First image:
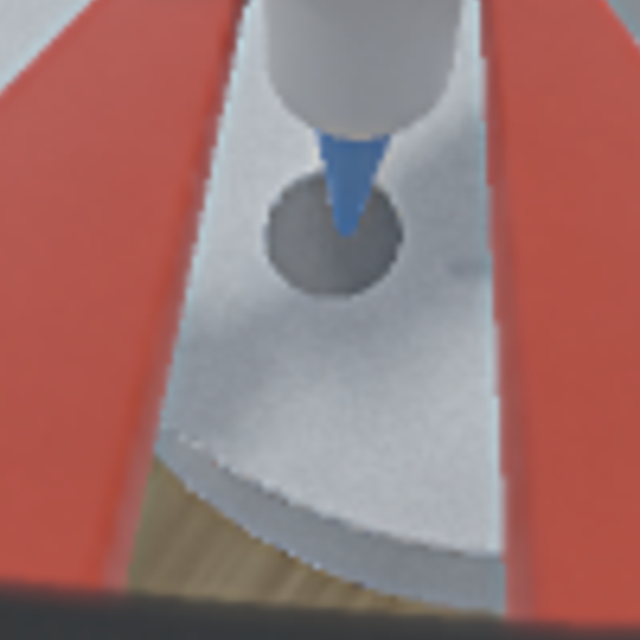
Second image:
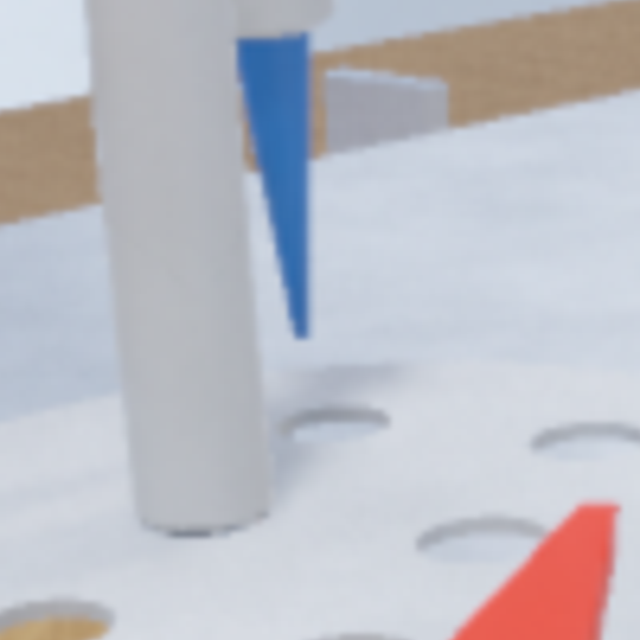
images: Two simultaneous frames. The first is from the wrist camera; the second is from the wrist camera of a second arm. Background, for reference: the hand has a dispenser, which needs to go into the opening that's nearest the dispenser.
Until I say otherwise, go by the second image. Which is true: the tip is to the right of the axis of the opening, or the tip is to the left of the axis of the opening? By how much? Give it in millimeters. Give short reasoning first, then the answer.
Tip at [301, 337], opening at [334, 423]
Gap along the axis ≈ 10.0 mm
Pushed straight in, it lands at [309, 422]
Its miss has a component of 24.9 px left
Scale that way ≈ 8.85 px/mm
Offset = 24.9 / 8.85 = 2.8 mm
So: 2.8 mm left
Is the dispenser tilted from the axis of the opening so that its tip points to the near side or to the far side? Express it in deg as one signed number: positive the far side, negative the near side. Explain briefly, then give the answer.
If it were straight, the dispenser would be seen about 75° from end-on
It's seen about 70° from end-on
Its rear end leans 75 - 70 = 5° to the near side, so its tip points to the far side
So: 5
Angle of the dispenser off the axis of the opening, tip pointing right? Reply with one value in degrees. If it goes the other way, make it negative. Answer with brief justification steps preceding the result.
Tip at [301, 337]
30 mm back along its center line: [275, 78]
If it were straight, that would be at [280, 73]
The difference has a component of 5.2 px left
At about 9.18 px/mm, that's 5.2 / 9.18 = 0.6 mm
Its rear end leans asin(0.6 / 30) = 1° that way, so its tip points right
So: 1
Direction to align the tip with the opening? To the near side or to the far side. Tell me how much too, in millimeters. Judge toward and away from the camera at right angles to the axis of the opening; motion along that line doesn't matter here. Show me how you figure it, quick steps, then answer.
The second image: tip at [301, 337], opening at [334, 423]
The first image: tip at [346, 226], opening at [332, 233]
Let g be the gap along the axis, d the offset away from the second image's camera, and s the offset to the right in the second image
s ≈ -2.8 mm
In the second image it looks 9.9 mm out along the axis: 0.95 g + 0.3 d = 9.9
In the first image it looks 0.4 mm out along the axis: 0.31 g - 0.7 d + 0.65 s = 0.4
Solving: g = 10.0 mm, d = 1.3 mm
So: 1.3 mm to the near side
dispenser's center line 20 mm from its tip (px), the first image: [352, 140]
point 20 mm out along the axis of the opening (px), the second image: [320, 251]
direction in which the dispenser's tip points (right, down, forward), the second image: [0.07, 0.96, 0.29]
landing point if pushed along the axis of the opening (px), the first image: [349, 258]
